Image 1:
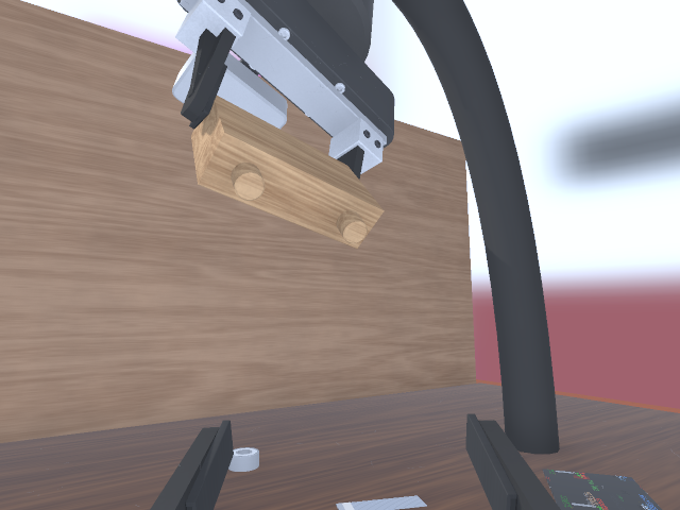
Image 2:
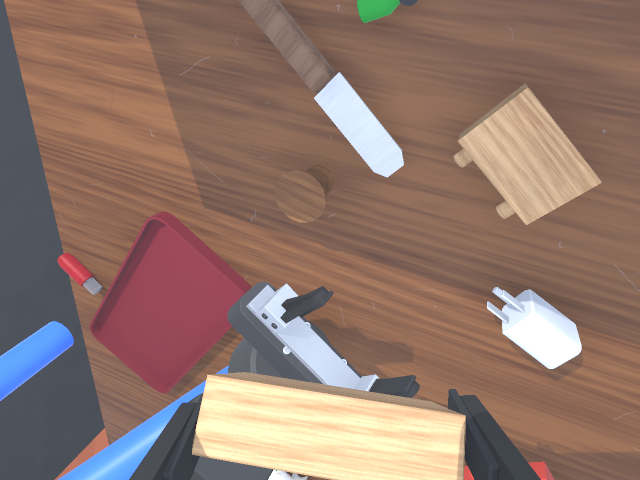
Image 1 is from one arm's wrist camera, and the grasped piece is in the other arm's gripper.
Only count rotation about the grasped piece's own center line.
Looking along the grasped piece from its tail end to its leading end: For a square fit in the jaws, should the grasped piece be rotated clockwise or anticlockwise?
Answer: Anticlockwise
